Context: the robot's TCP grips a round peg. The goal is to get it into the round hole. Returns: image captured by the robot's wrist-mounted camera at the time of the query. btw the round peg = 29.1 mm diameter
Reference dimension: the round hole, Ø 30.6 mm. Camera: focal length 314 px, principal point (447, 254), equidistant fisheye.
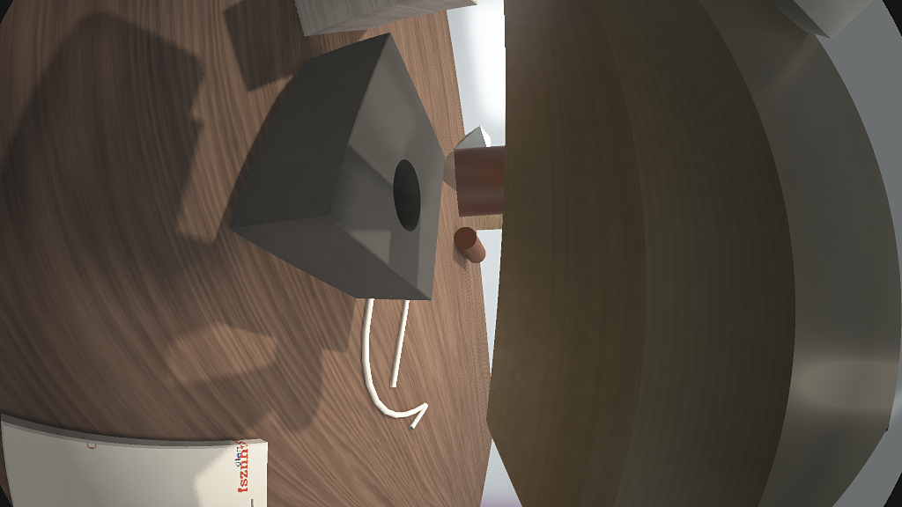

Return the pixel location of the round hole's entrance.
(408, 195)
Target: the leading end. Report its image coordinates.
(457, 182)
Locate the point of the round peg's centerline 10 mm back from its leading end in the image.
(480, 181)
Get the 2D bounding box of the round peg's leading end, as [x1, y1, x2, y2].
[454, 148, 459, 216]
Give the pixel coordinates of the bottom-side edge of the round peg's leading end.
(459, 216)
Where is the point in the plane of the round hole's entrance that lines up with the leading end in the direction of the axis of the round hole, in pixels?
(413, 186)
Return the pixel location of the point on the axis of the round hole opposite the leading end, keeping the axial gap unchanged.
(454, 191)
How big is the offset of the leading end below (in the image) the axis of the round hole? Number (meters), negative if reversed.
-0.0034
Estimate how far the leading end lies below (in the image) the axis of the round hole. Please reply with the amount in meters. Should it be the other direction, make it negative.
-0.0034
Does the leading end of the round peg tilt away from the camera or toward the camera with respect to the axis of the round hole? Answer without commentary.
toward
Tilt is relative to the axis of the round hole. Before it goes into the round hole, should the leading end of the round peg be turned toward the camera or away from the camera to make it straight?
away
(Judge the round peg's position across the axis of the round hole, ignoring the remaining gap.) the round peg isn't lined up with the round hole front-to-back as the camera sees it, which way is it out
back, away from the camera
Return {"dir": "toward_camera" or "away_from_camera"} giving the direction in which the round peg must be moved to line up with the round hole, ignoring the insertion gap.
{"dir": "toward_camera"}
